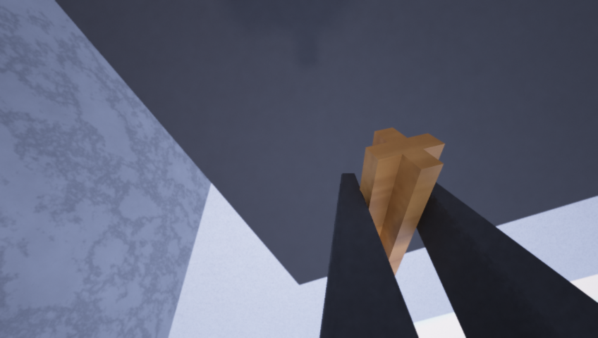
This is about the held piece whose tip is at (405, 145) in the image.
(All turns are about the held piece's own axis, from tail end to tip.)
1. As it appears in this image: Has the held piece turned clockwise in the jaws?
No

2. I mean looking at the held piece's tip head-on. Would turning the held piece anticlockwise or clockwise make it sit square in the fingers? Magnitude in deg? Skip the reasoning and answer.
16 degrees clockwise

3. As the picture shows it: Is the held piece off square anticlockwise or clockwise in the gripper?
Anticlockwise

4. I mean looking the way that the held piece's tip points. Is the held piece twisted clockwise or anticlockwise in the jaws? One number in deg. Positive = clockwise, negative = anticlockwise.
16
